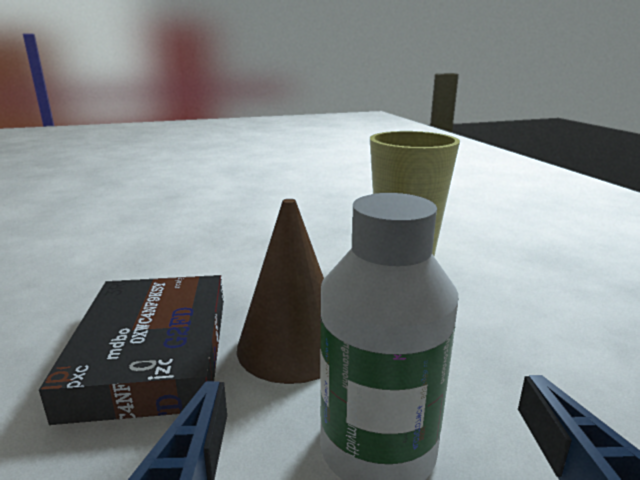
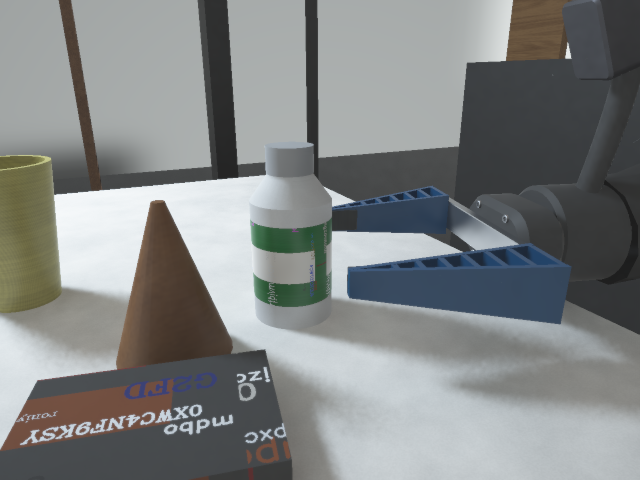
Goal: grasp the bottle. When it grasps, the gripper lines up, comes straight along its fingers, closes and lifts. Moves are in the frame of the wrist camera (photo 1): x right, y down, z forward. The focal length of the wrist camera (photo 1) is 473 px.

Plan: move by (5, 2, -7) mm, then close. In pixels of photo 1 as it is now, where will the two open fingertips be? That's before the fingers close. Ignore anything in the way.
(236, 412) and (544, 405)

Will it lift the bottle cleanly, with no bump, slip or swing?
No.
